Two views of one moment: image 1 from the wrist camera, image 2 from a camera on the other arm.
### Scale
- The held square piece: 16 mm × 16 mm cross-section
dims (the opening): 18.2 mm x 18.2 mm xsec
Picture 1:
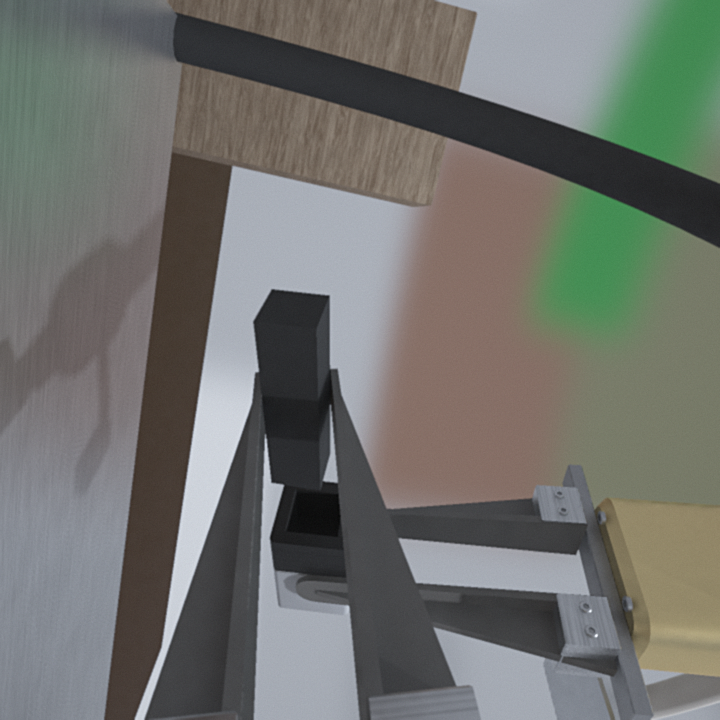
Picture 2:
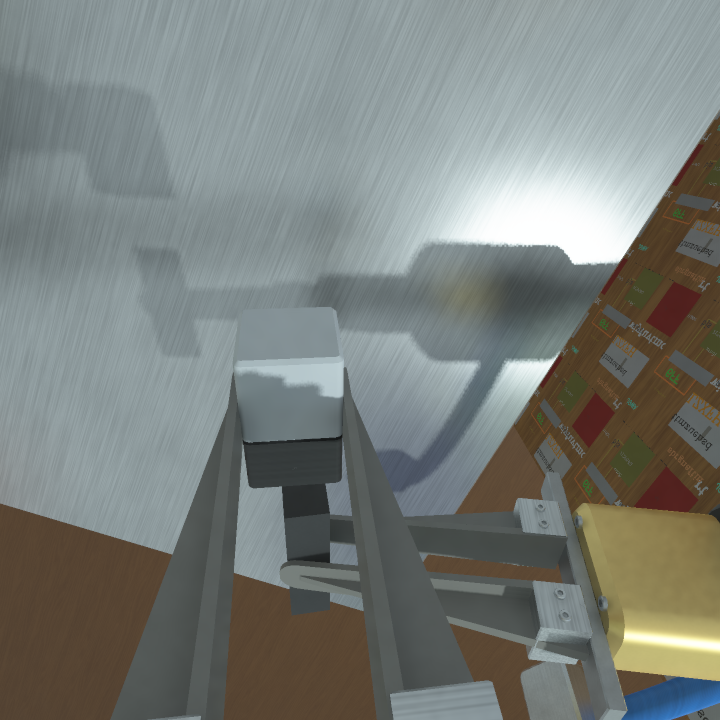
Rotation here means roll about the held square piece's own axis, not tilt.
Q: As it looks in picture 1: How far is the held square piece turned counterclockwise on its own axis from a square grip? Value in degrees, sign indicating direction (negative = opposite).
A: -15.3
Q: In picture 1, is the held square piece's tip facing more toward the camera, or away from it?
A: away
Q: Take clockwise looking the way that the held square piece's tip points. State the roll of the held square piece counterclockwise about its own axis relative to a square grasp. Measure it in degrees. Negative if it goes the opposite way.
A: -15.3
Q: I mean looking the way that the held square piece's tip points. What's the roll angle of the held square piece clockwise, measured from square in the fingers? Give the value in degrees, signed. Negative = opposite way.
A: 15.3
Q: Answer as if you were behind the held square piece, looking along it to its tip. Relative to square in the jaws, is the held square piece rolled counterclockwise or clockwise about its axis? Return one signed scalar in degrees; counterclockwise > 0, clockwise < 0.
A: -15.3
